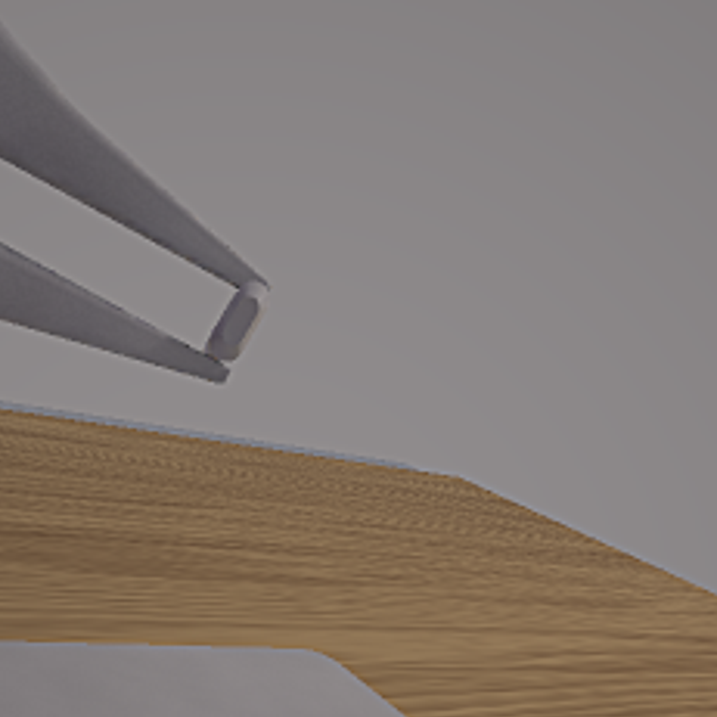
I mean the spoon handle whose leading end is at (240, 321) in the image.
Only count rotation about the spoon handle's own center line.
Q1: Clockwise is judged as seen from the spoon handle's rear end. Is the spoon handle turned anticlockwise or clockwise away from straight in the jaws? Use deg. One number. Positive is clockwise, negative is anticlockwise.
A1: -4

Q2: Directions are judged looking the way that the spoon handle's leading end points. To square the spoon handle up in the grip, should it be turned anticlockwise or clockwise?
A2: Clockwise

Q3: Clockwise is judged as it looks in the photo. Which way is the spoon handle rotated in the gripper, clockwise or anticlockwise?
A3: Clockwise
